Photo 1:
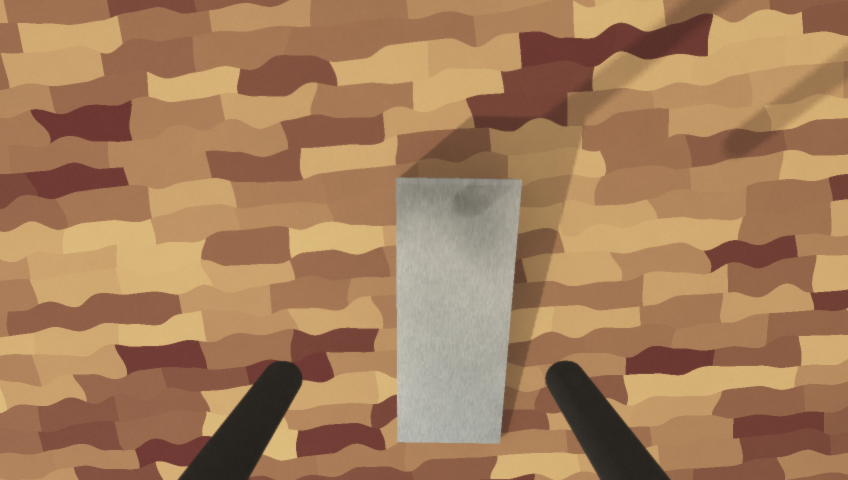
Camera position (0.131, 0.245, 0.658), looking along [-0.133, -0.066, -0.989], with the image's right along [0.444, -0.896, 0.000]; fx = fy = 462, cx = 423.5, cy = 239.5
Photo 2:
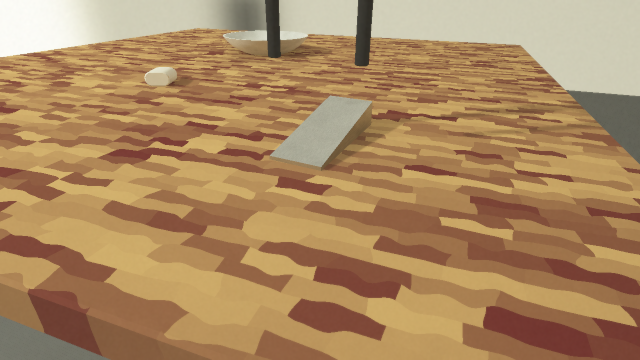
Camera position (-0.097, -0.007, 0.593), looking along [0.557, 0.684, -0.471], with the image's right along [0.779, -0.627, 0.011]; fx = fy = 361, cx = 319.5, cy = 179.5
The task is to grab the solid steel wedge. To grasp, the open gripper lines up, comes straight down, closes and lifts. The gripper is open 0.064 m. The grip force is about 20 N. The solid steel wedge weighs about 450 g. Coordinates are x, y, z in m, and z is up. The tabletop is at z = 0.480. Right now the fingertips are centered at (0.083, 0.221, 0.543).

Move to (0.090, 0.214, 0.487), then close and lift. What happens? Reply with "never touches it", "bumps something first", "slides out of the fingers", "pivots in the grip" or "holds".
holds

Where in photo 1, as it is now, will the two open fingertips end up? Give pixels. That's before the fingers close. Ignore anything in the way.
(364, 304) and (532, 304)

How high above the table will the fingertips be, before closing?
0.007 m
